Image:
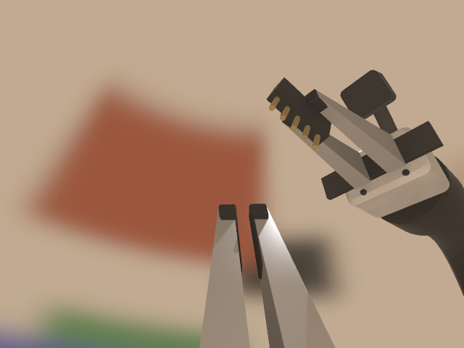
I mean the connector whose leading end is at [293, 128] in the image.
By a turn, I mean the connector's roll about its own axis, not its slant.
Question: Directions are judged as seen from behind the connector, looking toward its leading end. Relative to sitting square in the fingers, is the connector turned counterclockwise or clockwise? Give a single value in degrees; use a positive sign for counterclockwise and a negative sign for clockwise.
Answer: -8
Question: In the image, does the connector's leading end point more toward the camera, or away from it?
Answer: toward
